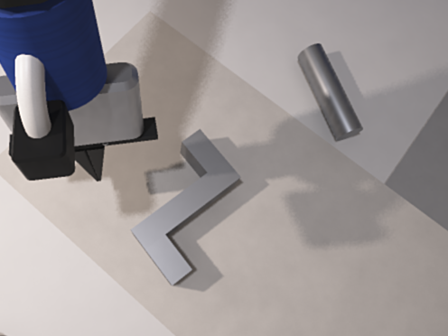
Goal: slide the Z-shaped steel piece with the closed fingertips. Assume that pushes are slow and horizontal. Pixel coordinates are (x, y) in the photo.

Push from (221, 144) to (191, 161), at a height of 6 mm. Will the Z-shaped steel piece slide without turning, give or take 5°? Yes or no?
No
